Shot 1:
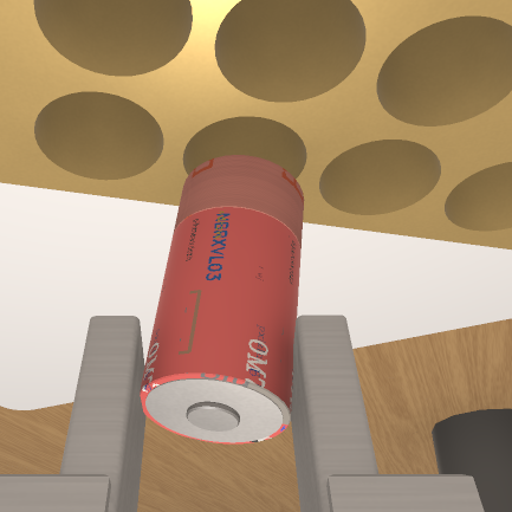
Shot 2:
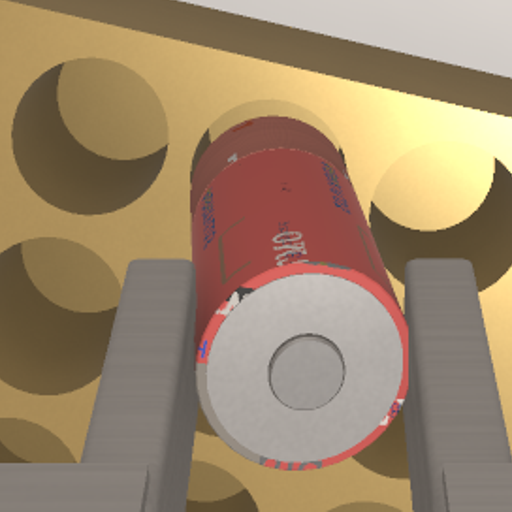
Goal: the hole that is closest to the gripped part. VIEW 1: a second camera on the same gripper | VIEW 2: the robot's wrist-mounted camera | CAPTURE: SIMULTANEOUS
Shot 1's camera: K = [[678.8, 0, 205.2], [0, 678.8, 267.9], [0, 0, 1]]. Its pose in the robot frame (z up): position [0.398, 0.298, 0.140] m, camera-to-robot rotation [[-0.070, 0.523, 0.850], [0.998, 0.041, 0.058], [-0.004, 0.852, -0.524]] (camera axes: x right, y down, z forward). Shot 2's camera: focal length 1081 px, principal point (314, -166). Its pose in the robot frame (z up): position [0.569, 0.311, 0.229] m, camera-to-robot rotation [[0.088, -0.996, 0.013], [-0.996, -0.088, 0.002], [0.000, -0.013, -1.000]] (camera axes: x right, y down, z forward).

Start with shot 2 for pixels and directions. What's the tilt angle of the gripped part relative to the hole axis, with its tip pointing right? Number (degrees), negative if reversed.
-8.0
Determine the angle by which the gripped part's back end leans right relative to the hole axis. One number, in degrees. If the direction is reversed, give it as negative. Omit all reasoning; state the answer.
+8.0
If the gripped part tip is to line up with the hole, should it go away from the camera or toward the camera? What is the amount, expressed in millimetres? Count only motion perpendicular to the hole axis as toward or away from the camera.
away, 0.8 mm
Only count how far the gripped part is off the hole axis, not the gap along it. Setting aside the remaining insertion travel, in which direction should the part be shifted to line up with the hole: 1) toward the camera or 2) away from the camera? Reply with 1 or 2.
2
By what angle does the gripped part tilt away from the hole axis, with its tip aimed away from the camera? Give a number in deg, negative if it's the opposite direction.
-4.9
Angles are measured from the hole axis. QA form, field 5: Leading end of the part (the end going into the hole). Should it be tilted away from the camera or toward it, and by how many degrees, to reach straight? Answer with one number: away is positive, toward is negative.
4.9°
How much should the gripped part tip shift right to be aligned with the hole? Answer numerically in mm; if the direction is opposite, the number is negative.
-0.5
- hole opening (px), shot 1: (244, 160)
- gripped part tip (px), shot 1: (242, 198)
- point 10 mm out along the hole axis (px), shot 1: (245, 196)
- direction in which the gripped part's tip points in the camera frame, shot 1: [0.13, -0.79, 0.60]
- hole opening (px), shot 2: (268, 178)
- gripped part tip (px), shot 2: (269, 192)
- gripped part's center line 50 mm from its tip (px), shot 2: (306, 368)
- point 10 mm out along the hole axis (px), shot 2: (266, 196)
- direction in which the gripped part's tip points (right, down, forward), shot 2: [-0.13, -0.09, 0.99]
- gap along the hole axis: 10.0 mm
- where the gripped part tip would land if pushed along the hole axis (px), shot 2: (272, 173)
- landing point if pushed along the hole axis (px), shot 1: (241, 162)
